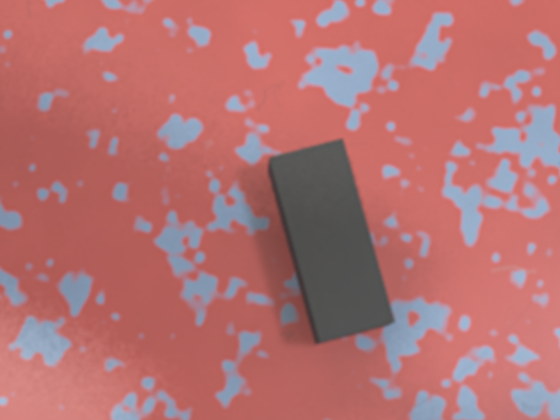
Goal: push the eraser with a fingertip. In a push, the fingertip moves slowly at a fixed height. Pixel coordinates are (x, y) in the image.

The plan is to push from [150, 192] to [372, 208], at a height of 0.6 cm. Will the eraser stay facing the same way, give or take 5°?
No.
